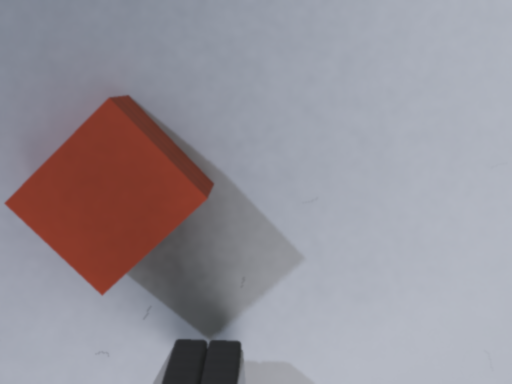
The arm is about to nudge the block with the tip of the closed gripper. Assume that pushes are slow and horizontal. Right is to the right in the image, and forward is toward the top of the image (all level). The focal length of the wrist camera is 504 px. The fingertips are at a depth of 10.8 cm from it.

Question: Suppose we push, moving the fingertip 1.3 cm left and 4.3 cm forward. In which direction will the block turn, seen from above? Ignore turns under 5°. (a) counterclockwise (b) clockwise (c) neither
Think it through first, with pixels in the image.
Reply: The push goes from (208, 357) to (136, 158).
In the image, it goes mostly up.
The center of mass is at (115, 192).
The push's line passes right of the center of mass.
Pushing up, right of the center of mass, turns it counterclockwise.
Answer: a
